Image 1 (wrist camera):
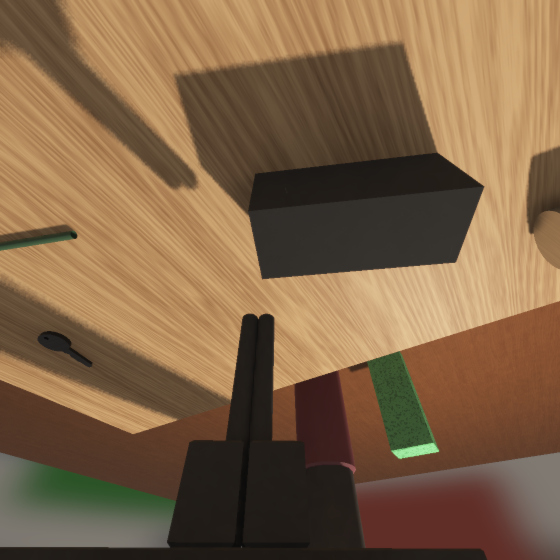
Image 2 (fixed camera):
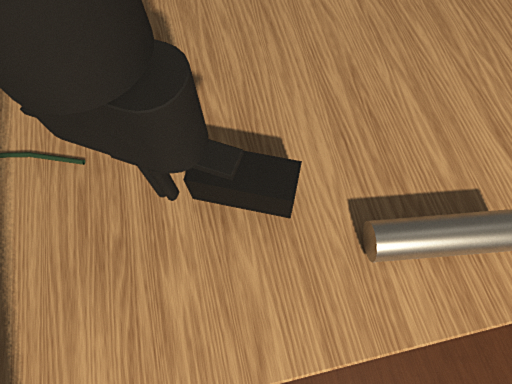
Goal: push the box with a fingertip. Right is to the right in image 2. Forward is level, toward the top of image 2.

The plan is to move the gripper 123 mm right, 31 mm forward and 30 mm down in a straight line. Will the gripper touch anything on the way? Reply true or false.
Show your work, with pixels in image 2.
Path of the gripper's tip: [168, 193] to [315, 173]
Height above the table: 54 mm to 24 mm
After 47 mm, a finger hits the box at [224, 186].
Answer: true
